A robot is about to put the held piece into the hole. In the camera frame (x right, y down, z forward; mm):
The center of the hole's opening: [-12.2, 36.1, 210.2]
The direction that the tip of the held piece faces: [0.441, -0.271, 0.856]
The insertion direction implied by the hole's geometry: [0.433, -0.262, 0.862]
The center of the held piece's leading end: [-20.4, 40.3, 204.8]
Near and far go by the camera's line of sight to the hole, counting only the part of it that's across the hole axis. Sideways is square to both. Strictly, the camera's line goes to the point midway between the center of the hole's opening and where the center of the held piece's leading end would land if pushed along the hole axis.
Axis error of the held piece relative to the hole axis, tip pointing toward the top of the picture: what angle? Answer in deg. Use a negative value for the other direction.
0

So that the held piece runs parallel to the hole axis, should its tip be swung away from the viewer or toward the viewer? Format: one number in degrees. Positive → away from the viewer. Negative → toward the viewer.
1

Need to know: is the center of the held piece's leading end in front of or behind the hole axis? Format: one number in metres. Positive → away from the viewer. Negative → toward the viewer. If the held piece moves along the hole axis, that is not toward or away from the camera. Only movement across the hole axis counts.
0.0050
